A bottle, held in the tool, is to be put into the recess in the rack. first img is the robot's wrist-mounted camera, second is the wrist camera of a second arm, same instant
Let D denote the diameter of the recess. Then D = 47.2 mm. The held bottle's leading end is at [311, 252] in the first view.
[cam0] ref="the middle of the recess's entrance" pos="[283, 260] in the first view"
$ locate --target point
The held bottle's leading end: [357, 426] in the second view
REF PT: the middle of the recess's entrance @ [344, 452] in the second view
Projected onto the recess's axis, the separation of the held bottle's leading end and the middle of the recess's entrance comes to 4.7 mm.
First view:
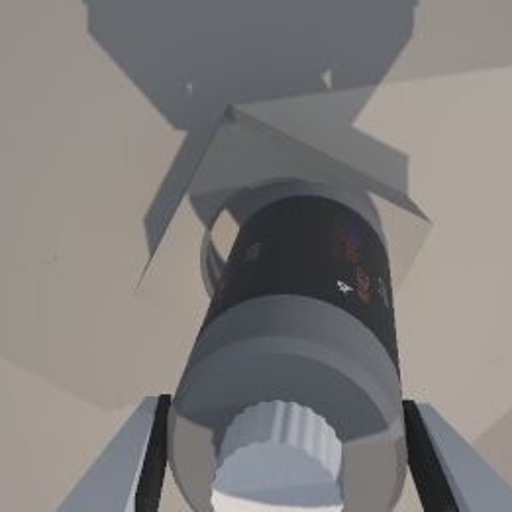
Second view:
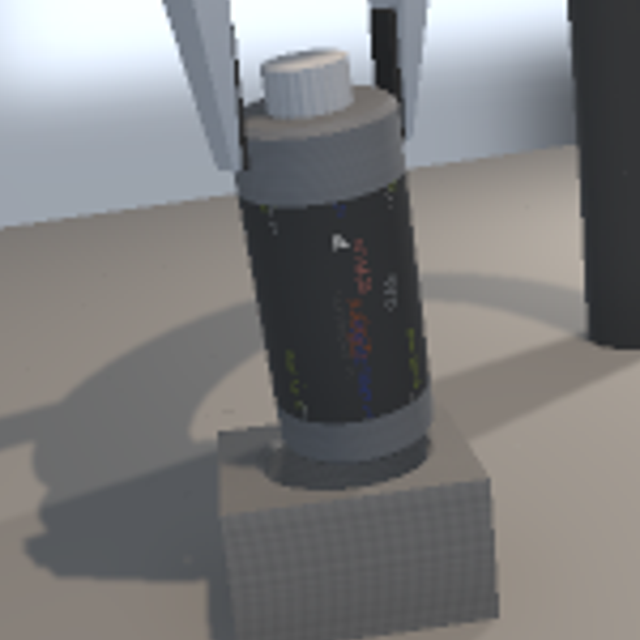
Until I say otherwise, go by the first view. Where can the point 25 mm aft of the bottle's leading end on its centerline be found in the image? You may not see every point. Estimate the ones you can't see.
[306, 289]
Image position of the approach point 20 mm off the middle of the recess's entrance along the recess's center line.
[286, 281]
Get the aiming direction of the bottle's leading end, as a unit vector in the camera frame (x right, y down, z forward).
[0.16, -0.14, 0.98]
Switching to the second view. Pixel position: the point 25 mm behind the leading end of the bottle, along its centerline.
[346, 350]
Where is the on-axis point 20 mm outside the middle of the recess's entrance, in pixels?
[337, 386]
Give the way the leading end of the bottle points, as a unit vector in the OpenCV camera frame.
[0.13, 0.91, 0.40]
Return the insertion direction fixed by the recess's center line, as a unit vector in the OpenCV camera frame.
[0.09, 0.96, 0.25]
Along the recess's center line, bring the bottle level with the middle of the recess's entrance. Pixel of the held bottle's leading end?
[359, 441]
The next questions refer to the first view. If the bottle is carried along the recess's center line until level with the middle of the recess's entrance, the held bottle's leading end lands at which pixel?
[310, 248]
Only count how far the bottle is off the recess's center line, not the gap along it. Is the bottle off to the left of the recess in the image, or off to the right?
It's off to the right.
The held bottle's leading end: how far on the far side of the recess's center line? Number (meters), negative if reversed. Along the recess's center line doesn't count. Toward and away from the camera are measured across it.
-0.0024
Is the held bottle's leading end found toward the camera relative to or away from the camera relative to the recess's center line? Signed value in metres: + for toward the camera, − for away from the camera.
0.0024
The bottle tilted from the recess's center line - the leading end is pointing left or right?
right
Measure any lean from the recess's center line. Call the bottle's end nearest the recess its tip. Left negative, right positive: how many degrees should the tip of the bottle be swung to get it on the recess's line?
-8°
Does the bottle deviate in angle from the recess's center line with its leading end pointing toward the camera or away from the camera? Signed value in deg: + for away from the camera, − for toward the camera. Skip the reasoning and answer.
-5
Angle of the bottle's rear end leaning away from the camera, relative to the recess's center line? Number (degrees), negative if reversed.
5
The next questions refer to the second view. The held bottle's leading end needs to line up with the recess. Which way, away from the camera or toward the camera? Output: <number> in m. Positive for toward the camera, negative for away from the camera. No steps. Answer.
0.0077
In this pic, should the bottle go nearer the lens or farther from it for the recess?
Nearer
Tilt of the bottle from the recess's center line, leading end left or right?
right
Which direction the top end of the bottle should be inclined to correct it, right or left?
It should be inclined to the right.
